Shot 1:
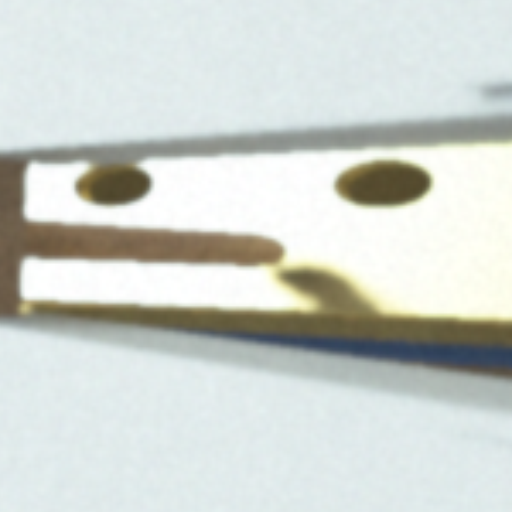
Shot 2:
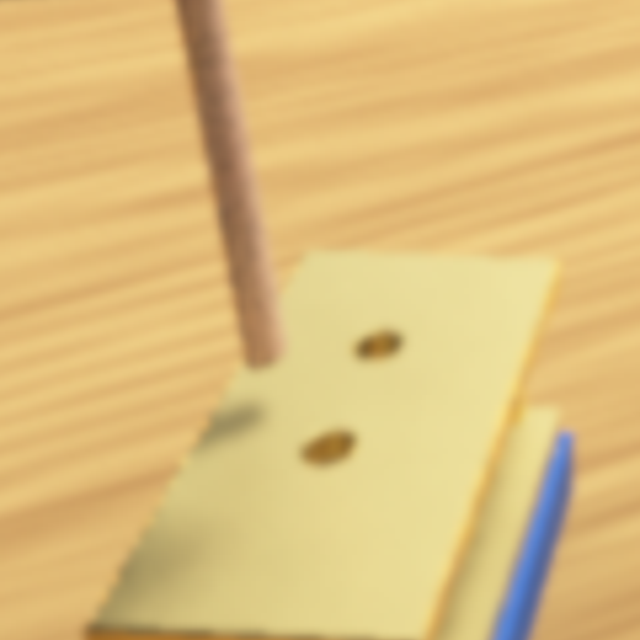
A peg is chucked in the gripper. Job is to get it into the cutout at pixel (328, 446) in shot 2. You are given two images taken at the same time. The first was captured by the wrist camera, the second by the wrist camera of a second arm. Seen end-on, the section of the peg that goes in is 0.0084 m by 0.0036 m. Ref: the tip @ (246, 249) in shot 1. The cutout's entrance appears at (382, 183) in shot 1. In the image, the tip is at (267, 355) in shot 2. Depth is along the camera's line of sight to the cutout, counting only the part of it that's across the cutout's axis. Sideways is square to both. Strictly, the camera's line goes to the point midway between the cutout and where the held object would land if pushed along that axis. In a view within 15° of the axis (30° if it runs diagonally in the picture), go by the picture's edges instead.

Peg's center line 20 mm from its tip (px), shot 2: (225, 136)
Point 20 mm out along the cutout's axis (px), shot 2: (321, 224)
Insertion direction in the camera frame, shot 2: [-0.02, 0.88, 0.48]
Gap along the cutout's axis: 4.7 mm
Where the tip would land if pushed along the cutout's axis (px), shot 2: (269, 404)
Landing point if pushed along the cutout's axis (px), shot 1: (270, 258)

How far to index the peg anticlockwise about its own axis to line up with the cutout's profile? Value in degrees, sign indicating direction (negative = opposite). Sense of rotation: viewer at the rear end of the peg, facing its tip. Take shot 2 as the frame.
1.5

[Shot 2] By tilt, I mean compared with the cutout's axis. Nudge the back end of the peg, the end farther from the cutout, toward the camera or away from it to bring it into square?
Toward the camera

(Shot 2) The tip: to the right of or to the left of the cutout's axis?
Left

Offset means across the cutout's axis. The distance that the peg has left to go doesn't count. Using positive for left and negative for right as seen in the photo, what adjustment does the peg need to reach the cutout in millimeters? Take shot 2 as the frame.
-5.1 mm

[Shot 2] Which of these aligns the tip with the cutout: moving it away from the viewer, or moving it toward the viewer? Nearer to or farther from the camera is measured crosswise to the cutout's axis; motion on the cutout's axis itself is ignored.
Toward

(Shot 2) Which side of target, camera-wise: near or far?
Far.

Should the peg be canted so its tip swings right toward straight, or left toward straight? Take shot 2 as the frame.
Left

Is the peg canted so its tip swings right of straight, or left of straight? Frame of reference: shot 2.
Right

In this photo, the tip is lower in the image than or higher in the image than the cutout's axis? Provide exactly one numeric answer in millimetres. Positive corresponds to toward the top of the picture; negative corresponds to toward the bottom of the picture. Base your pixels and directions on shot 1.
-10.2

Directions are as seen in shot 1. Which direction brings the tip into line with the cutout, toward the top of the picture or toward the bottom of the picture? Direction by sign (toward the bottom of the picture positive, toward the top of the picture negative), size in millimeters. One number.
-10.2
